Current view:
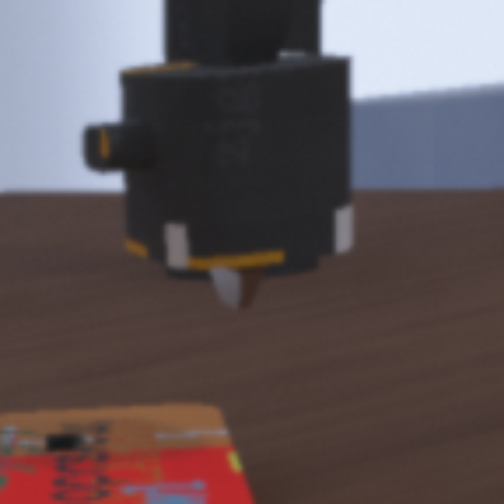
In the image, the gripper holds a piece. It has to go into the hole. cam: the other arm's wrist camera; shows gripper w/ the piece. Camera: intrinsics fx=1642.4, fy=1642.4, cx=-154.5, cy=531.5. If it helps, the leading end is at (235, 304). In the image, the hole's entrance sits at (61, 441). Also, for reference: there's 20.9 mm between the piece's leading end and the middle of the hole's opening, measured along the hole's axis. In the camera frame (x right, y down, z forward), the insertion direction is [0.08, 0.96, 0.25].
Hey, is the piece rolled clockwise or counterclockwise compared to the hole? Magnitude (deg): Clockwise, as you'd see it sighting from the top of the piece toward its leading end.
Counterclockwise, 19 deg
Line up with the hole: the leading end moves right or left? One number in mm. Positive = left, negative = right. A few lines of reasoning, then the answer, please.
Leading end at (235, 304), hole at (61, 441)
Gap along the axis ≈ 20.9 mm
Pushed straight in, it lands at (239, 445)
Its miss has a component of 177.1 px right
Scale that way ≈ 6.66 px/mm
Offset = 177.1 / 6.66 = 26.6 mm
Answer: +26.6
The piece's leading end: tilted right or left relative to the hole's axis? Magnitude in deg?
0 deg
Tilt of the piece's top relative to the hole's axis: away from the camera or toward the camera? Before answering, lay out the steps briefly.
If it were straight, the piece would be seen about 82° from end-on
It's seen about 78° from end-on
Its top leans 82 - 78 = 4° toward the camera, so its leading end points away from the camera
Answer: Toward
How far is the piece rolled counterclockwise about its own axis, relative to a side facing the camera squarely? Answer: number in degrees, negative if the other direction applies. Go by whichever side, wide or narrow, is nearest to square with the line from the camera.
+23
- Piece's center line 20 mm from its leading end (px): (233, 165)
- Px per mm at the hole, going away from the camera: 1.4
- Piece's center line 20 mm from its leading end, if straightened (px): (232, 164)
